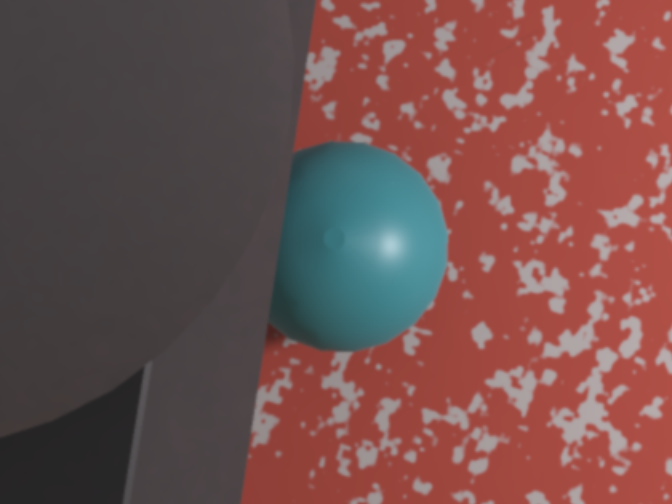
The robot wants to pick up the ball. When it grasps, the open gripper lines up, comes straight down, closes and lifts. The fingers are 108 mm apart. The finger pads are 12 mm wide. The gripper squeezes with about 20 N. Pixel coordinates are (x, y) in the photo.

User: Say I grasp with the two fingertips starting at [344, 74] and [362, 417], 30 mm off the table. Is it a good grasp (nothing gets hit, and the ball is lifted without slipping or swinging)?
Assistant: Yes.
